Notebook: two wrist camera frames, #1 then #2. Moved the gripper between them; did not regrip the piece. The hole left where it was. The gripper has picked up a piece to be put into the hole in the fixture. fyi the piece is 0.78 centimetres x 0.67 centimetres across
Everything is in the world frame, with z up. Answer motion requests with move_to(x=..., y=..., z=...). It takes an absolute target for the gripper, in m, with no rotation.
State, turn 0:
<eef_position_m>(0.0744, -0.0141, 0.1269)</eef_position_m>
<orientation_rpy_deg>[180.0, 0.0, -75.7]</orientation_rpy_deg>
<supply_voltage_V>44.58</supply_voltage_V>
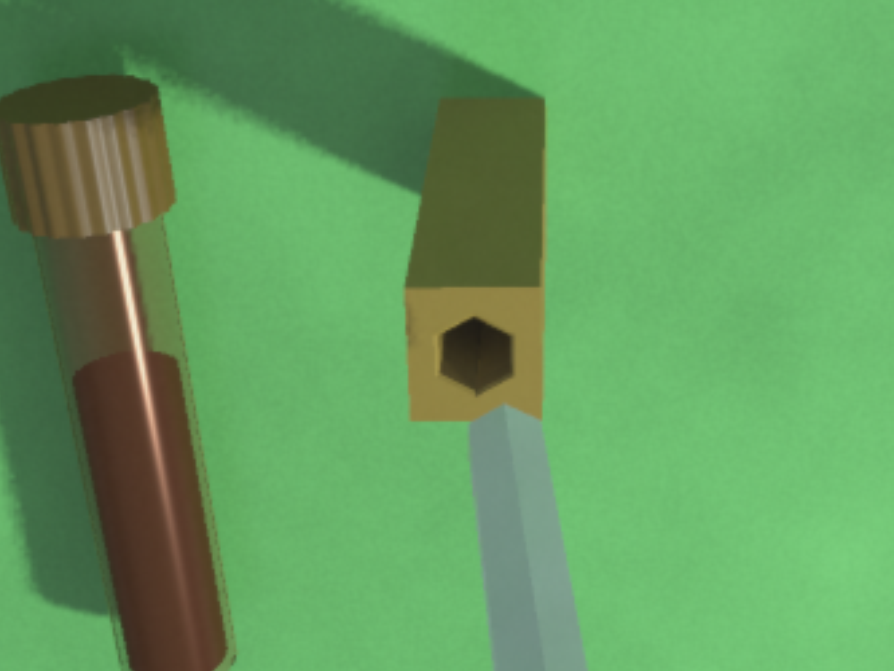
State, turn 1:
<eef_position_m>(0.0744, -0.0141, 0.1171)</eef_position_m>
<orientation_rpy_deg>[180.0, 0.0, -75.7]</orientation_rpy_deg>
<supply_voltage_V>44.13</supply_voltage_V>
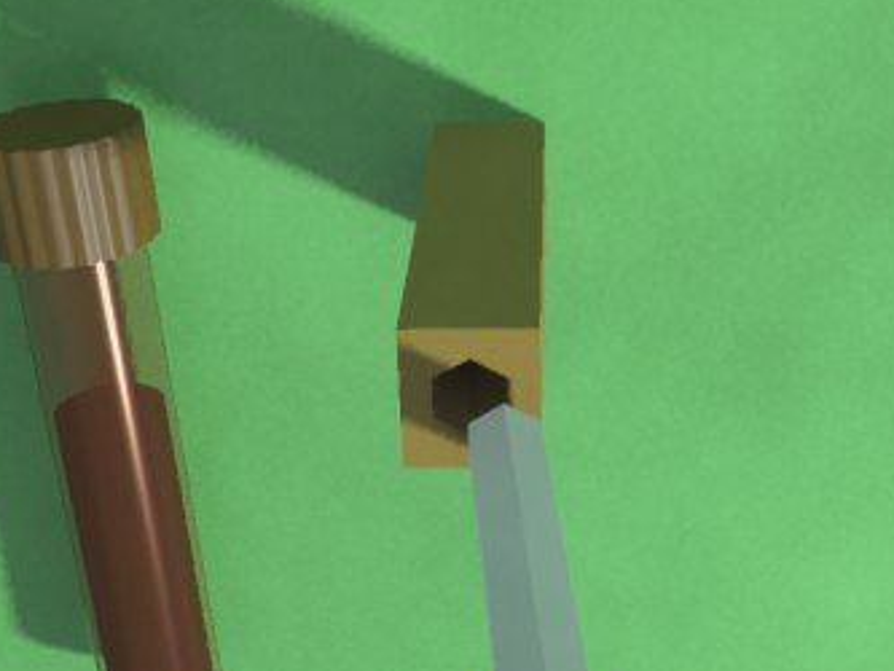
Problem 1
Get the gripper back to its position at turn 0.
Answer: move_to(x=0.0744, y=-0.0141, z=0.1269)
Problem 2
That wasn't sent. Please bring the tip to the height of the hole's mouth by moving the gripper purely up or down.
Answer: move_to(x=0.0744, y=-0.0141, z=0.1147)
